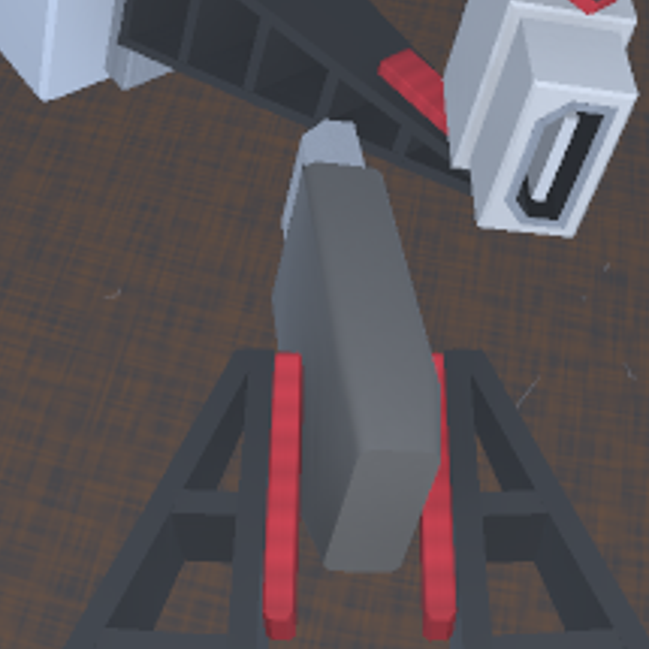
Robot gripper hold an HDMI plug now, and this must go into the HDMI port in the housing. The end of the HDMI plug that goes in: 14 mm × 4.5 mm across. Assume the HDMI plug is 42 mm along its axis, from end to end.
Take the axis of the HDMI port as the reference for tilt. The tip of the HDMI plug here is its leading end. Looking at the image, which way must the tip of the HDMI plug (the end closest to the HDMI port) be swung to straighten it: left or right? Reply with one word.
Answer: right
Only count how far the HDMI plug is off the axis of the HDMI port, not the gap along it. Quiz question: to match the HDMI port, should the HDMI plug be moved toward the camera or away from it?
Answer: Away from it
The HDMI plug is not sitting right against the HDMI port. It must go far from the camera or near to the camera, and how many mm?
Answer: Far from the camera, by 2.8 mm.
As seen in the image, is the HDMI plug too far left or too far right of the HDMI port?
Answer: Too far left
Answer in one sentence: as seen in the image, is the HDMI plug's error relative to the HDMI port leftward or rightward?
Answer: Its error is leftward.
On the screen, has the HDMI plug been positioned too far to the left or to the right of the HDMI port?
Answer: It has been positioned too far to the left.
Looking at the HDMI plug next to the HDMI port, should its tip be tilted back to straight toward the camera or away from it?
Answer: Its tip should be tilted back toward the camera.
